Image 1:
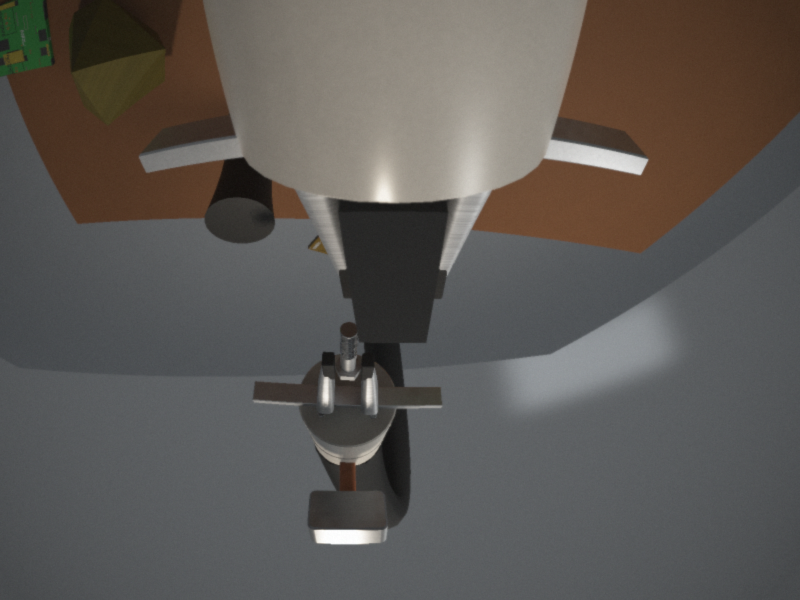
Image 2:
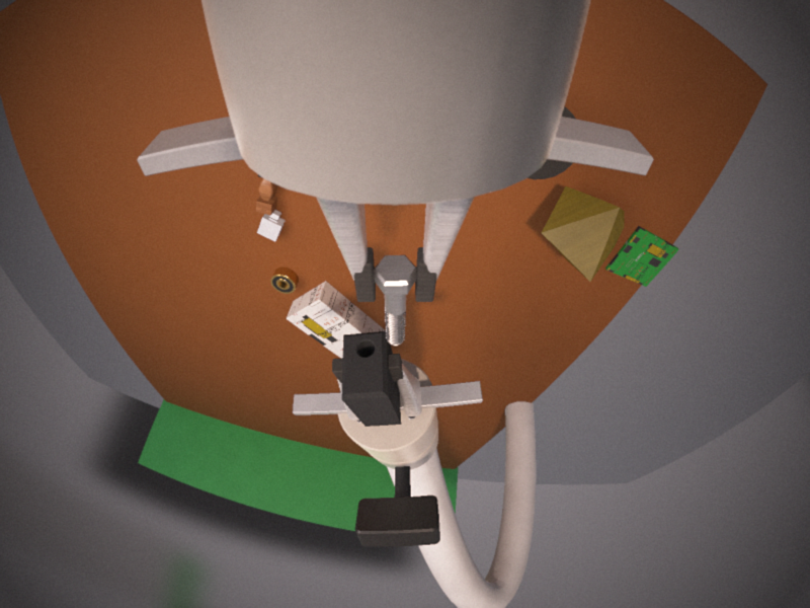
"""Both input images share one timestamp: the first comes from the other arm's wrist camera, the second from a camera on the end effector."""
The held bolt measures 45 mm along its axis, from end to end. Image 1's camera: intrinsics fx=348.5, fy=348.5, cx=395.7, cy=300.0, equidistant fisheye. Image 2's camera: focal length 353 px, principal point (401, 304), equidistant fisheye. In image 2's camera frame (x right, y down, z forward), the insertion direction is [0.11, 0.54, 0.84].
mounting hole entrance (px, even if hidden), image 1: (390, 285)
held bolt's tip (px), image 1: (349, 329)
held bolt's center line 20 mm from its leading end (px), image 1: (348, 349)
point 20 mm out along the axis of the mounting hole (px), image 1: (390, 314)
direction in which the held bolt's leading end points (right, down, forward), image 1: [0.13, -0.54, -0.83]
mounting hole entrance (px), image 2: (365, 348)
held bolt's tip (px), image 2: (395, 337)
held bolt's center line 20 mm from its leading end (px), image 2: (395, 311)
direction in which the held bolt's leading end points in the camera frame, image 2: [-0.01, 0.57, 0.82]
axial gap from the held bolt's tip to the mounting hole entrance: 21.3 mm
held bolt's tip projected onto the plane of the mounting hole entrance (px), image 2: (401, 357)
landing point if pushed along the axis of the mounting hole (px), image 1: (343, 300)
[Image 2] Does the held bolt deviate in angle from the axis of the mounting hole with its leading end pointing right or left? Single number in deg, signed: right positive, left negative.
-7
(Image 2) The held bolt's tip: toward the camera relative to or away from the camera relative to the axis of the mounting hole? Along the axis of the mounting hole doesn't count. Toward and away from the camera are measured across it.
toward
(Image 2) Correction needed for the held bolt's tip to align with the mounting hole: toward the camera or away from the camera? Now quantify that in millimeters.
away, 11.3 mm
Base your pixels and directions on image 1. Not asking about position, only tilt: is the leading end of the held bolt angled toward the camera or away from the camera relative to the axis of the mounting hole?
toward
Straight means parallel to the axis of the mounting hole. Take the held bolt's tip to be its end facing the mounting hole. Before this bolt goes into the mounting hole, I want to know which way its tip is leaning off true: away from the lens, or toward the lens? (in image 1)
Toward the lens
